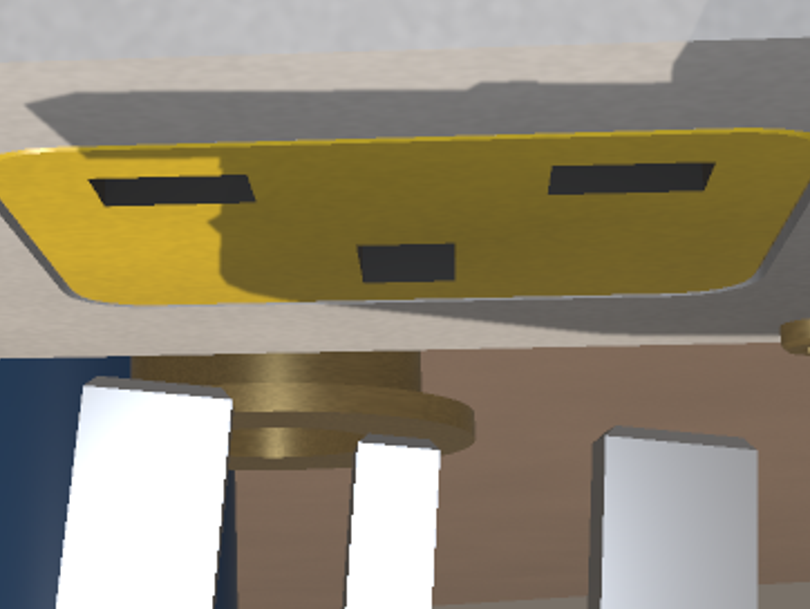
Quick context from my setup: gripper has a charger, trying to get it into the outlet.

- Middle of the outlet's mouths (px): [404, 231]
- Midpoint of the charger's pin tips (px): [403, 429]
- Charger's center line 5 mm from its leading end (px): [396, 542]
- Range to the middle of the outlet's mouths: 11.1 cm
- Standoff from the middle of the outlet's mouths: 10.9 mm
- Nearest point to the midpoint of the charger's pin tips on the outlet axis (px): [412, 449]
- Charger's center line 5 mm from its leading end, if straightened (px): [407, 542]
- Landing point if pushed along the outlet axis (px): [396, 200]
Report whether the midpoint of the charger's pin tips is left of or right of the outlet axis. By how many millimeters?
0.4 mm left
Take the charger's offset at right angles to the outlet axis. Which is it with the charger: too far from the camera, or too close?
Too close to the camera, 6.6 mm.
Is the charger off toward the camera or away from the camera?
toward the camera
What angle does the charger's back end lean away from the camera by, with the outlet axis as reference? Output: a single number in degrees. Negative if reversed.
3.3
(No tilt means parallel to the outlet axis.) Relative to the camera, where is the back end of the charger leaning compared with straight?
Away from the camera
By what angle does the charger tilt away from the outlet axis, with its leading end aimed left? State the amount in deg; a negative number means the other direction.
-5.8
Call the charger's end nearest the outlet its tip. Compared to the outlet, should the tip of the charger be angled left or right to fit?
Left.
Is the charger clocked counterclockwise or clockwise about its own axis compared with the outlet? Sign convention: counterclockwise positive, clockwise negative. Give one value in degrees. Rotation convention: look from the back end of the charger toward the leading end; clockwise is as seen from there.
-4.6
